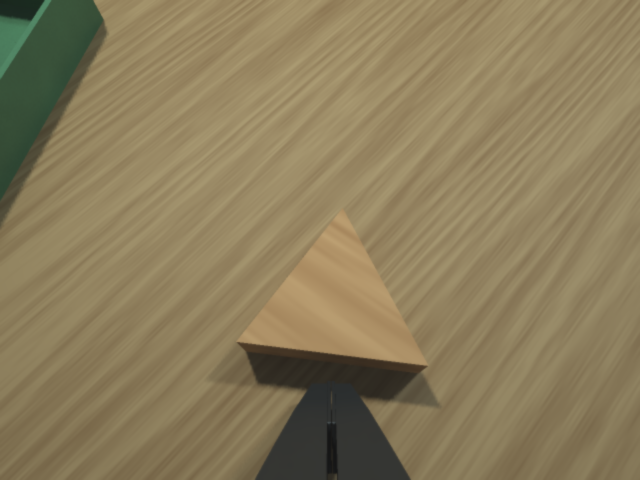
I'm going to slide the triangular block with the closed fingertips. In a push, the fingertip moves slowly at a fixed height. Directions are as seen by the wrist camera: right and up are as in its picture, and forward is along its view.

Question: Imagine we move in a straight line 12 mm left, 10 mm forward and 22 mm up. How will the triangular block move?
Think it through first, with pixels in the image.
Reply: The push goes from (331, 403) to (297, 330).
In the image, it goes mostly up.
The center of mass is at (334, 307).
The push's line passes left of the center of mass.
Pushing up, left of the center of mass, turns it clockwise.
Answer: It slides, and turns clockwise by about 20° (seen from above).
